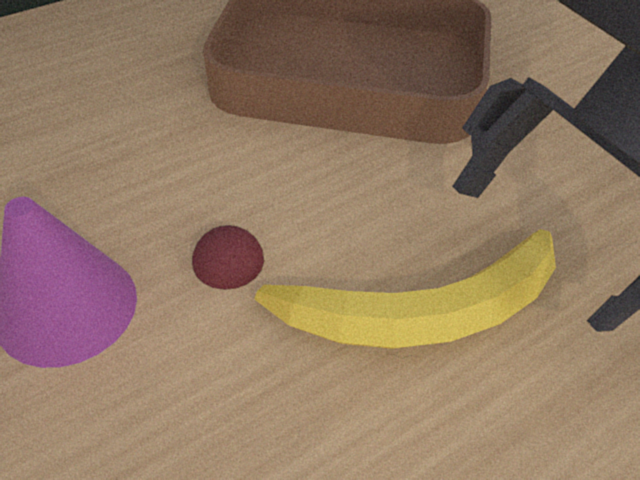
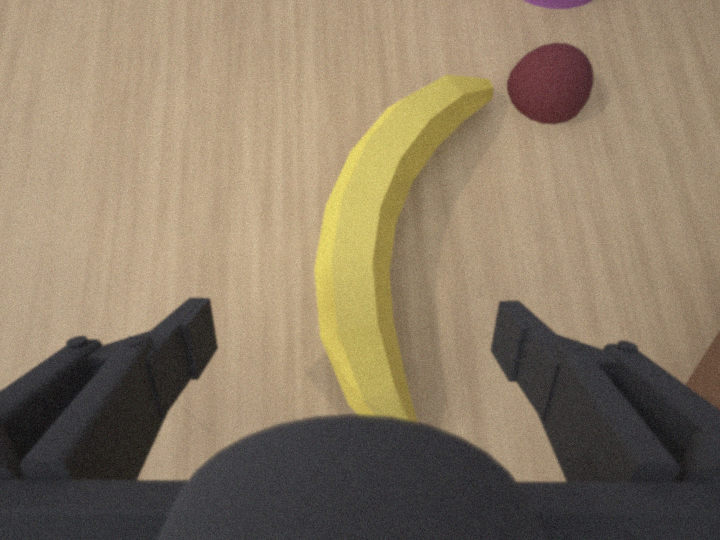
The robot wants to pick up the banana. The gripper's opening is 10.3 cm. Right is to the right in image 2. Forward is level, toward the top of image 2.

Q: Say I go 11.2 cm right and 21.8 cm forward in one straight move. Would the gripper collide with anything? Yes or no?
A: No
